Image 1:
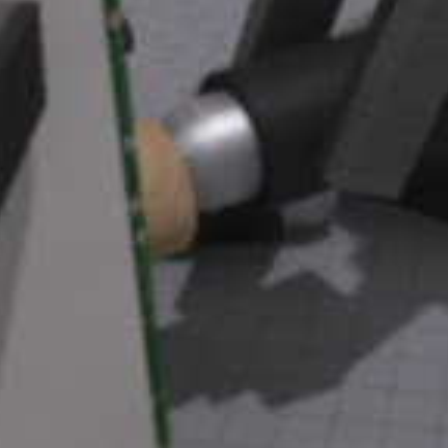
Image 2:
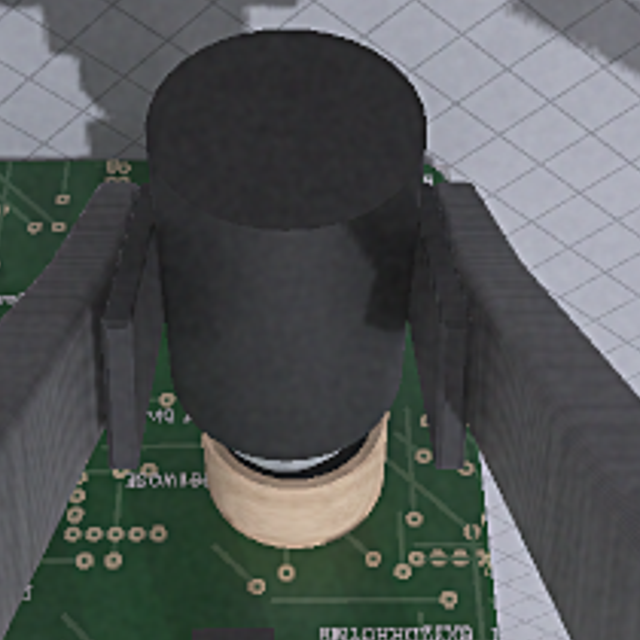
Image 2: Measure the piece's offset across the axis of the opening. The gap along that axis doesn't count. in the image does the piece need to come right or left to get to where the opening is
right

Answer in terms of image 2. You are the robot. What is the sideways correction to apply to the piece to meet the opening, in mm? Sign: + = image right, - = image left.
+0.9 mm

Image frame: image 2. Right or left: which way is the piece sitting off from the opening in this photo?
left

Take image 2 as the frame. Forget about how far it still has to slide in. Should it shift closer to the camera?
No

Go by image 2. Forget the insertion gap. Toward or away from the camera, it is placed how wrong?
Too much toward the camera

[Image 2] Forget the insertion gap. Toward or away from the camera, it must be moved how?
Away from the camera
